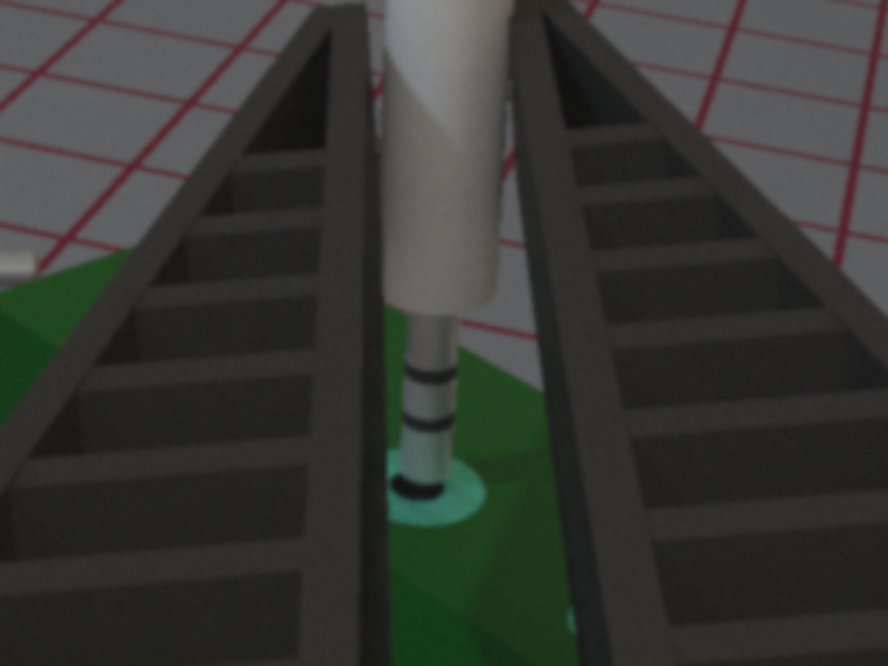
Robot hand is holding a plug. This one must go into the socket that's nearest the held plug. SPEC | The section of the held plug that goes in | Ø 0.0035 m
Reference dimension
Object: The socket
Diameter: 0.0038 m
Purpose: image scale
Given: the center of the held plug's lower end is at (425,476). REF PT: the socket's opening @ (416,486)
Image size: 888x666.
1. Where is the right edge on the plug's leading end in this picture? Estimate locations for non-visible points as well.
(443,477)
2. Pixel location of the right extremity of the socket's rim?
(444,490)
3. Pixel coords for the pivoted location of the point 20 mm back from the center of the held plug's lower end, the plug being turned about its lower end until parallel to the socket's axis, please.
(456,202)
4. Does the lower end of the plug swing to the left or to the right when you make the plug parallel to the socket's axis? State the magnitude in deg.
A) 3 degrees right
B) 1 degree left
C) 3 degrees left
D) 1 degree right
C
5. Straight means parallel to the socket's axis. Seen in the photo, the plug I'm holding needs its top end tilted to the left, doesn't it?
No
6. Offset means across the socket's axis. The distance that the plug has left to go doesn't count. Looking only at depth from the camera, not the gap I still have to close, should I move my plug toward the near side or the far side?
Toward the near side.
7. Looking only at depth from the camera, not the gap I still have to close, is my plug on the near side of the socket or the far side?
It's on the far side.
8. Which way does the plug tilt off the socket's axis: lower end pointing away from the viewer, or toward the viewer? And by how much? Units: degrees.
0 degrees
